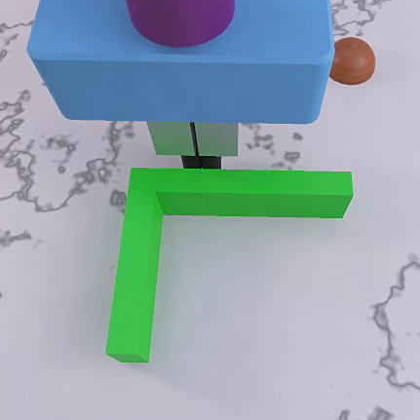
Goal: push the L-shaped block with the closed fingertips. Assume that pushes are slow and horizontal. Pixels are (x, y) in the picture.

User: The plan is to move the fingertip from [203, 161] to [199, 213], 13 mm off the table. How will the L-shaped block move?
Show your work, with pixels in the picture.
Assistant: In the picture, it goes mostly down.
The center of mass is at [200, 225].
The push's line passes through the center of mass.
Pushing down, through the center of mass, slides it with almost no turn.
Answer: It slides along with almost no turn.
